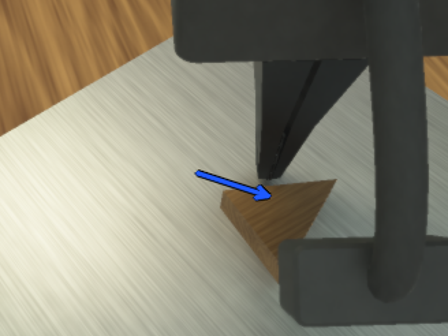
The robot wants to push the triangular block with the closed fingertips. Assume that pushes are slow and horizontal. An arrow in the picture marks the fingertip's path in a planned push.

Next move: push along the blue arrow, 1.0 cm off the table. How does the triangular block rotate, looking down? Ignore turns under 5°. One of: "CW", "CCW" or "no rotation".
no rotation
